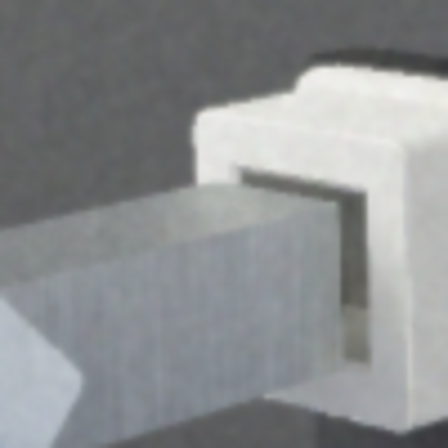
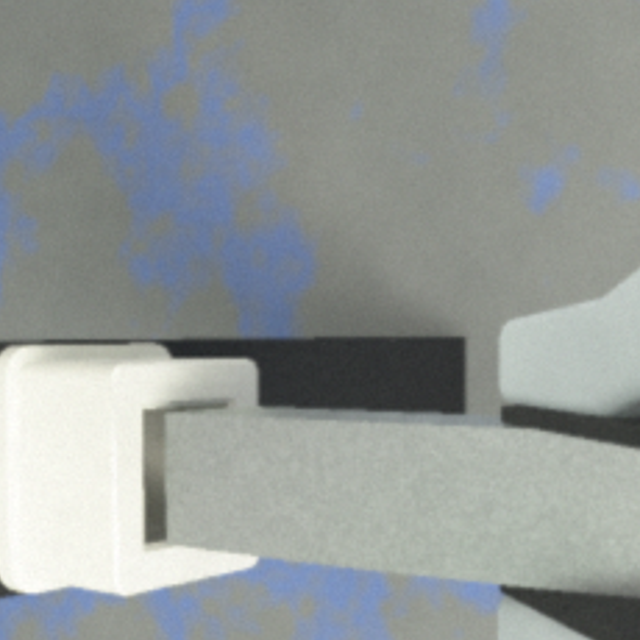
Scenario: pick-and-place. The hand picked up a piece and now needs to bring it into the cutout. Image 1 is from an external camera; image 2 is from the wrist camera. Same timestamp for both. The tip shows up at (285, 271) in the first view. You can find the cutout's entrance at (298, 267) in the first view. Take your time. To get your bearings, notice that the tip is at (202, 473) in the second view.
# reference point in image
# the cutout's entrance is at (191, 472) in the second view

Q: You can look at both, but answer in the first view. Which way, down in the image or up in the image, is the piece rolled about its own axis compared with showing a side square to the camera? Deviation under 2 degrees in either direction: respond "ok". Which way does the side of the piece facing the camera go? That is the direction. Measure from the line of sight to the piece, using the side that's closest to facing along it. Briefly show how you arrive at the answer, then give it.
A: Across its tip, its midline runs from (283, 200) to (287, 342)
Square to the camera, that would run from (265, 201) to (305, 343)
So it's rolled about 20° down in the image
So: Down
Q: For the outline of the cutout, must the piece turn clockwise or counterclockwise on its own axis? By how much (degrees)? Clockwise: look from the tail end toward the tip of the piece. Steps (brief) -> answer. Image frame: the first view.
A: Across its tip, its midline runs from (283, 200) to (287, 342)
Matched to the cutout, that would run from (283, 200) to (287, 342)
So it's rolled about 0°
So: 0 degrees
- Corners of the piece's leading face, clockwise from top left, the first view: (231, 190), (338, 210), (341, 356), (235, 330)
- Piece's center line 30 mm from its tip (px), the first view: (66, 331)
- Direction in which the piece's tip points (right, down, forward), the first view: [0.74, -0.07, 0.67]
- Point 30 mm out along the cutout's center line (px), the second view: (383, 487)
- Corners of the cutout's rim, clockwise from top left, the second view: (146, 409), (233, 403), (234, 529), (148, 545)
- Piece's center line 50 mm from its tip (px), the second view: (550, 498)
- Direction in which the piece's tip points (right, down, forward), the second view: [-0.85, 0.00, 0.53]
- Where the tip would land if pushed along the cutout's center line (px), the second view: (192, 472)
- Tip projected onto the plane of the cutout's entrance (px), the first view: (298, 268)
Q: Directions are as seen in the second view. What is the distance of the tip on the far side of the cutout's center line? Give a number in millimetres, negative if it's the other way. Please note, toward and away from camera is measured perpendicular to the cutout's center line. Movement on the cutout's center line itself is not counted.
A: 0.1
